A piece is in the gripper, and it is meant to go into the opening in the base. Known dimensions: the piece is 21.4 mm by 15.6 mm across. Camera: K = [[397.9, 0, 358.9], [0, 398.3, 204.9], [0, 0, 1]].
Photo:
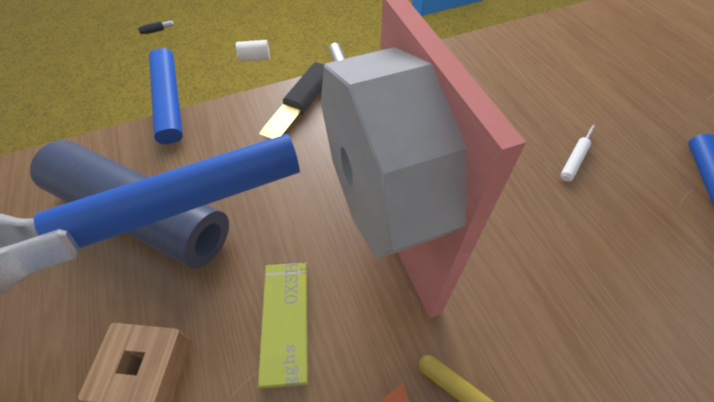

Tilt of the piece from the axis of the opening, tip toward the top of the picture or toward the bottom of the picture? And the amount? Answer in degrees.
3° up

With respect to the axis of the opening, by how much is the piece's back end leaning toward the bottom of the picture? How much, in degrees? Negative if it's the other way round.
3

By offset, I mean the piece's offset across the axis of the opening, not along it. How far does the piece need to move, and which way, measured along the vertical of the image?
13.4 mm toward the bottom

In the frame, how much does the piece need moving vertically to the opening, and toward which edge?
13.4 mm, toward the bottom edge

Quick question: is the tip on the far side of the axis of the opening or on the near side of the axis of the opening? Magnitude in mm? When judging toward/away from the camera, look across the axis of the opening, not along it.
Hard to tell from this view: somewhere between 19.0 mm to the far side and 29.0 mm to the far side. A closer look or another angle would help.

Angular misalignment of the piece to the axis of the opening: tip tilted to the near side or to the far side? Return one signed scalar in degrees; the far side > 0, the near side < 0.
3

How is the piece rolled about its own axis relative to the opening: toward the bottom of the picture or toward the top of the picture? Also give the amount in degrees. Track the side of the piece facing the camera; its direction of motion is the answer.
6° up

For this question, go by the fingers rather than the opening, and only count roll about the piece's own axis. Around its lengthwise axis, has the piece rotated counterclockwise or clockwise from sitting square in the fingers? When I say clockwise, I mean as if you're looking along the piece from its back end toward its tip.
clockwise
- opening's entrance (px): (346, 167)
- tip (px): (293, 153)
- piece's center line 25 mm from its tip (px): (244, 169)
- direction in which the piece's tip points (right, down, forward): [0.91, -0.34, 0.23]
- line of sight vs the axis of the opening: 79°
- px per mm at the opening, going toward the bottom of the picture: 2.2
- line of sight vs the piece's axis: 83°
